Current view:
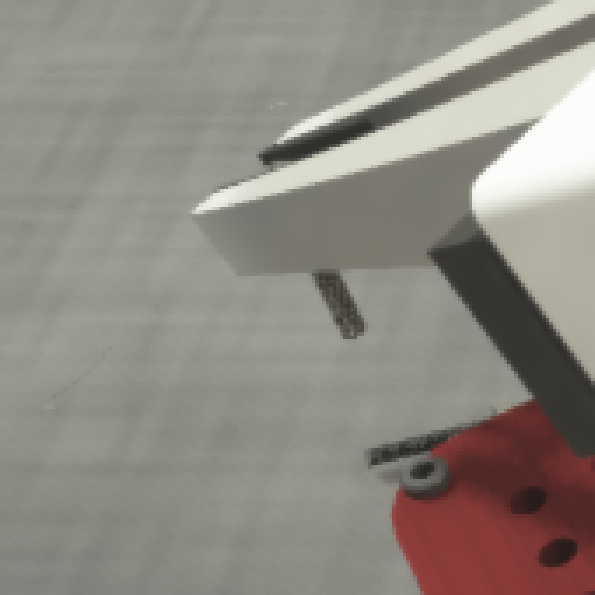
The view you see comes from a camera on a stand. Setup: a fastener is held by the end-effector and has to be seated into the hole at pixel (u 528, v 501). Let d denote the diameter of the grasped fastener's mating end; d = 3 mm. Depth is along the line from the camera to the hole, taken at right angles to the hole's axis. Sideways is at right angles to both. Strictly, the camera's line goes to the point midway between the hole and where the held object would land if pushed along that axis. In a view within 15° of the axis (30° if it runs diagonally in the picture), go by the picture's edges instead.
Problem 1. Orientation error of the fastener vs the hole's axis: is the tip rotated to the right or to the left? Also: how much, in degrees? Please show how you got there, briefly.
Tip at [353, 331]
10 mm back along its center line: [319, 263]
If it were straight, that would be at [321, 261]
The difference has a component of 2.4 px to the left
At about 9.54 px/mm, that's 2.4 / 9.54 = 0.3 mm
Its back end leans asin(0.3 / 10) = 2° that way, so its tip points to the right
Final answer: 2° right

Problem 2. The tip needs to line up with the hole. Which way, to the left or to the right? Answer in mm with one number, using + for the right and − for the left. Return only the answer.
9.5

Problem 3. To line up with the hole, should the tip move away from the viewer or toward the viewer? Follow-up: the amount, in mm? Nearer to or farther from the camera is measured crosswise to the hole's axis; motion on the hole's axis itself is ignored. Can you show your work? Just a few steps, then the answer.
Tip at [353, 331], hole at [528, 501]
Gap along the axis ≈ 8.7 mm
Pushed straight in, it lands at [380, 390]
Its miss has a component of 159.4 px away from the viewer
Scale that way ≈ 5.57 px/mm
Offset = 159.4 / 5.57 = 28.6 mm
Final answer: 28.6 mm toward
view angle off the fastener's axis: 54°
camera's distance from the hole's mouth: 26.4 cm
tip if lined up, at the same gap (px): [502, 440]
